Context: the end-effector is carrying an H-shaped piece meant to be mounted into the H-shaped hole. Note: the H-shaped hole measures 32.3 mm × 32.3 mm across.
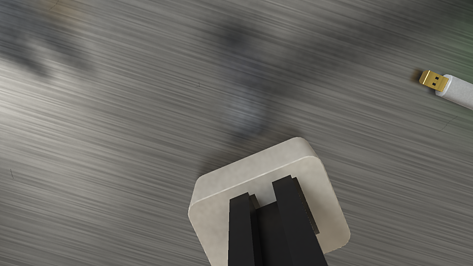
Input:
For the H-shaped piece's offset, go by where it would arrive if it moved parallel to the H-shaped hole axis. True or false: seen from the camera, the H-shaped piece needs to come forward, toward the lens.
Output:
False

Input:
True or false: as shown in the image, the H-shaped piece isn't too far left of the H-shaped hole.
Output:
False

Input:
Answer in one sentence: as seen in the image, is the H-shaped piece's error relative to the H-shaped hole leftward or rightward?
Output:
Its error is leftward.
